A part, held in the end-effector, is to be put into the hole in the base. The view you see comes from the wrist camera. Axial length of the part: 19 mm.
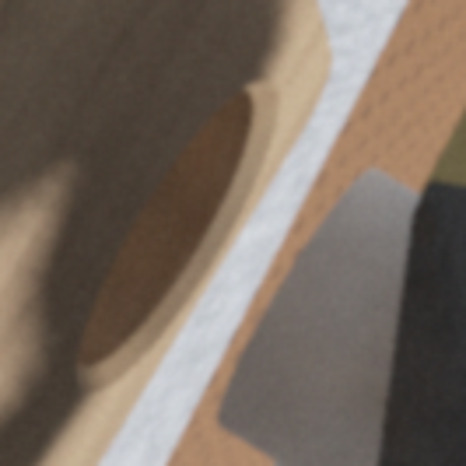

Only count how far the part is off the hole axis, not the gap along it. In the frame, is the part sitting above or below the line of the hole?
Above
